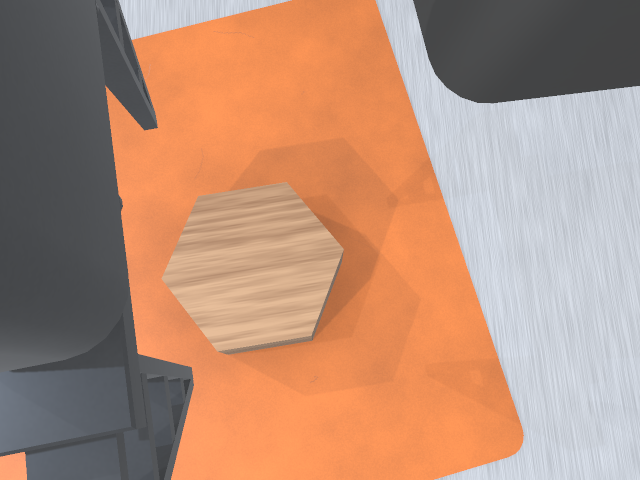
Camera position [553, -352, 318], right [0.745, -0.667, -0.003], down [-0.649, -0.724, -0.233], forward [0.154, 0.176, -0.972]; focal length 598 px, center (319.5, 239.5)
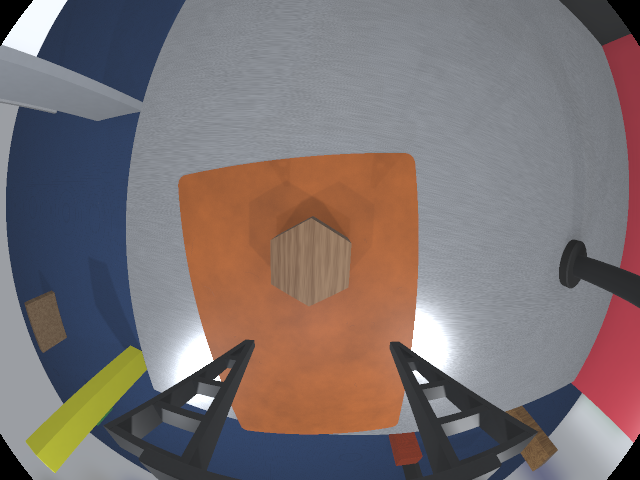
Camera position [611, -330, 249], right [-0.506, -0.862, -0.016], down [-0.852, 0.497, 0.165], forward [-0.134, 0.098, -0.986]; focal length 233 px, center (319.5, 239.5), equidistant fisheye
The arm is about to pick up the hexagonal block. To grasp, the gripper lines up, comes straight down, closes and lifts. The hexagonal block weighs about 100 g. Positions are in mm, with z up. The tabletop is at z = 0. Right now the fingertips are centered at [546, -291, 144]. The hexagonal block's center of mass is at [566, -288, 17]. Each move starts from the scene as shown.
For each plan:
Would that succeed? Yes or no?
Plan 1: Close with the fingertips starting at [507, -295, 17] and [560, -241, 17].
No
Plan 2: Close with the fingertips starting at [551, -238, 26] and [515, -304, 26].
No
